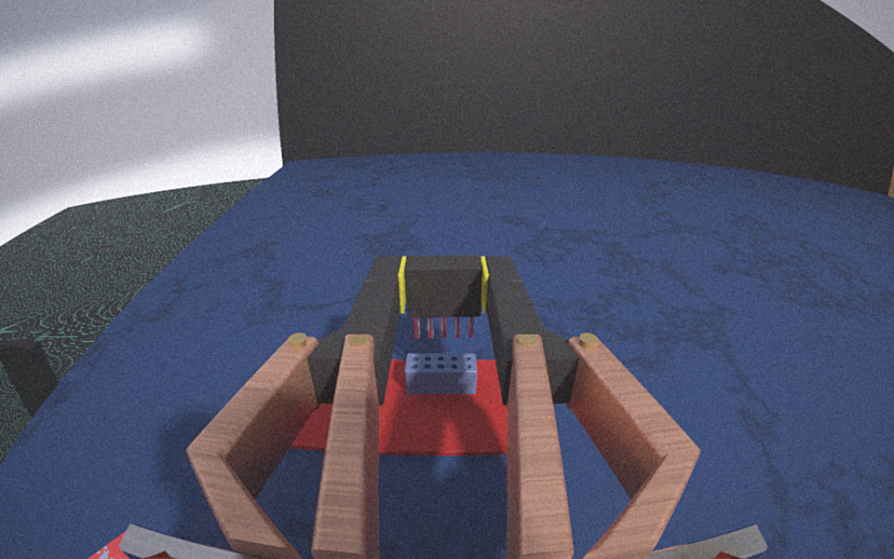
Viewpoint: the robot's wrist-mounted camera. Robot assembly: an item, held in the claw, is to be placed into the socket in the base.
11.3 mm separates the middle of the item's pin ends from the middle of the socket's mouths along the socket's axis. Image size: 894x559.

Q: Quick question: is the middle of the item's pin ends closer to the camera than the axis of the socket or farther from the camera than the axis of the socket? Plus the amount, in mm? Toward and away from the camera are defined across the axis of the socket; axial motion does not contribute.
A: farther, 4 mm
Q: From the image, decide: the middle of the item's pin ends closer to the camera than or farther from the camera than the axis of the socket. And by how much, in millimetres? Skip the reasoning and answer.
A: farther, 4 mm
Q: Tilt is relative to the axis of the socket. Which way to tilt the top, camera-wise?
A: Away from the camera.
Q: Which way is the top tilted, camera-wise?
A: Toward the camera.
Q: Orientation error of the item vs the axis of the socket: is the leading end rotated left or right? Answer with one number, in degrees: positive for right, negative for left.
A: 1
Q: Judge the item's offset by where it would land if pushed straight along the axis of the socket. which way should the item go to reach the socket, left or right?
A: left
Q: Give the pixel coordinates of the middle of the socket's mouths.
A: (441, 361)
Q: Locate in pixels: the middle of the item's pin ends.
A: (444, 332)
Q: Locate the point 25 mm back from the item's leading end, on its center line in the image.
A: (443, 274)
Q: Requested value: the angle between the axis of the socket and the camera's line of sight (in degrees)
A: 53 degrees
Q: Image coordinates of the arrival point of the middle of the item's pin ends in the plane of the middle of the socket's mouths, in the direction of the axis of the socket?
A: (444, 356)
